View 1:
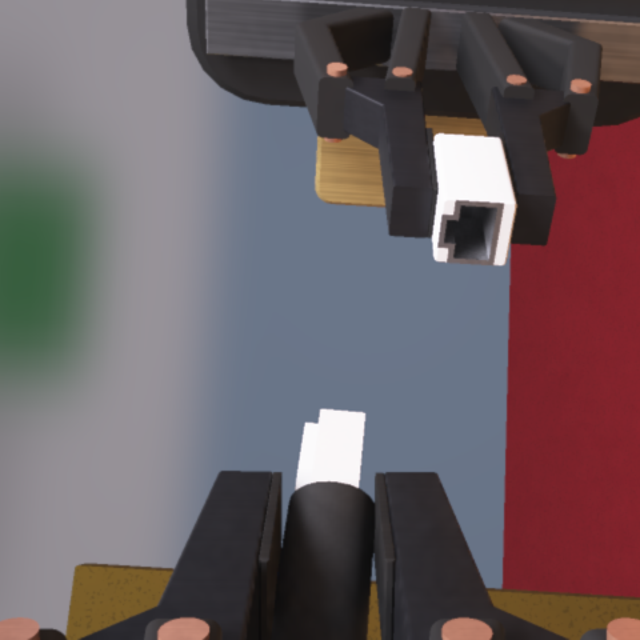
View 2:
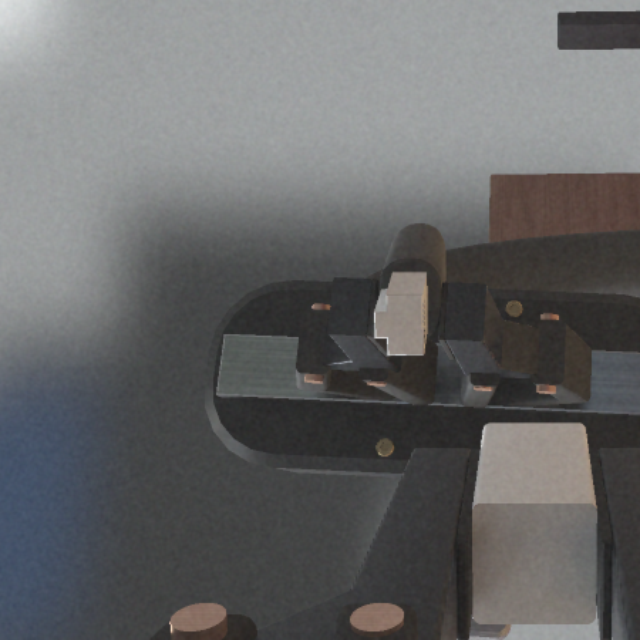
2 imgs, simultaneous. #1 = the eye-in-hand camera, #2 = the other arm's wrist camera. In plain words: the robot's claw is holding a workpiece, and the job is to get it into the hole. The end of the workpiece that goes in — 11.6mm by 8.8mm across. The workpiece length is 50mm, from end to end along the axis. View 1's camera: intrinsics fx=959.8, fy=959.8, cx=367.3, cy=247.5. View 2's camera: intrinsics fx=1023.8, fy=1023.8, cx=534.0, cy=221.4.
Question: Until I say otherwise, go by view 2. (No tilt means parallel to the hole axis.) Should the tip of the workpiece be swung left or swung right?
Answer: It should be swung left.
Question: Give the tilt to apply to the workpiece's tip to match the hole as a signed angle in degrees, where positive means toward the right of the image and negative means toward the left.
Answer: -3.8°
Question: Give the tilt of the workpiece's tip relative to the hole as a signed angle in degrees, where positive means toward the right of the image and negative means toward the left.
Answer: +3.8°
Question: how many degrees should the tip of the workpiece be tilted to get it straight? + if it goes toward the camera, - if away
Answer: +2.9°
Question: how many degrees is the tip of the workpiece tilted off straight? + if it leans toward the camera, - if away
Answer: -2.9°
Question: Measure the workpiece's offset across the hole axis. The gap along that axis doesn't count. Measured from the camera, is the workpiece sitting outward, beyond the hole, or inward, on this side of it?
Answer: Inward
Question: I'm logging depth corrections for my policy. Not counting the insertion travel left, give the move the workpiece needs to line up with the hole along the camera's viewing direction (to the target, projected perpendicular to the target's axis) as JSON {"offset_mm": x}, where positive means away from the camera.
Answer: {"offset_mm": 3.2}
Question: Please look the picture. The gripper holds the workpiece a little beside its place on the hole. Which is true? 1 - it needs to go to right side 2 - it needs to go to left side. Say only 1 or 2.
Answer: 1
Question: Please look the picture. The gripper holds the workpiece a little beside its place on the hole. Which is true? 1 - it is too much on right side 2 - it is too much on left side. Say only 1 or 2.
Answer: 2
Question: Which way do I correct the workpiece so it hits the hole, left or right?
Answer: right
